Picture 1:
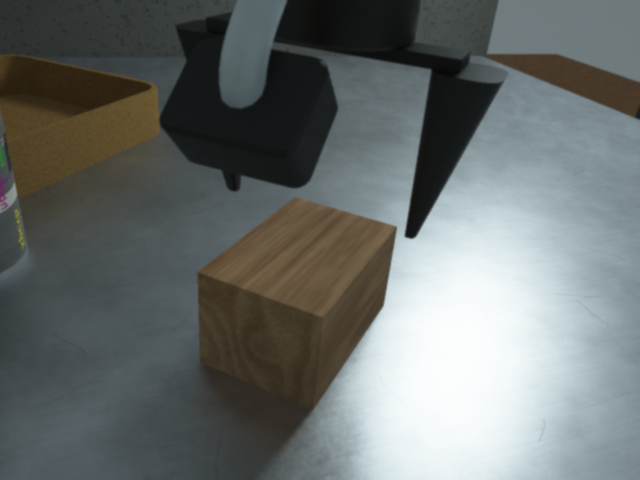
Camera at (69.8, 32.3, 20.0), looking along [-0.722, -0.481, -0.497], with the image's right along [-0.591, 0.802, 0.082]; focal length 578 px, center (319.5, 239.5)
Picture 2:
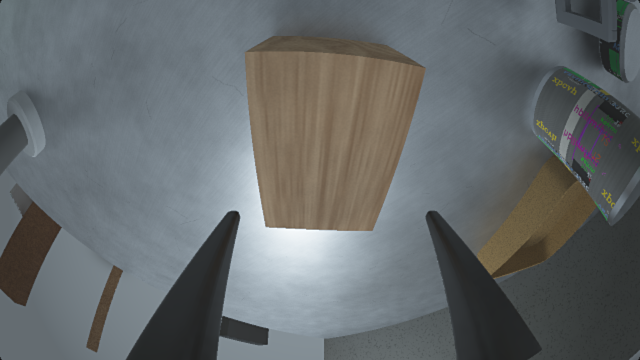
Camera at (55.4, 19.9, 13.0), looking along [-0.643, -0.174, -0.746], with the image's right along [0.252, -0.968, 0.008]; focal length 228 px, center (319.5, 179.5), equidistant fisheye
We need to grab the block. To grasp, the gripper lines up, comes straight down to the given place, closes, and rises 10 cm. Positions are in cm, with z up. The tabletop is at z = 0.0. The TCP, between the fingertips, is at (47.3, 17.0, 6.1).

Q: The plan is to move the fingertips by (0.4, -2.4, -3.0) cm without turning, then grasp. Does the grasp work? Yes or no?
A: No
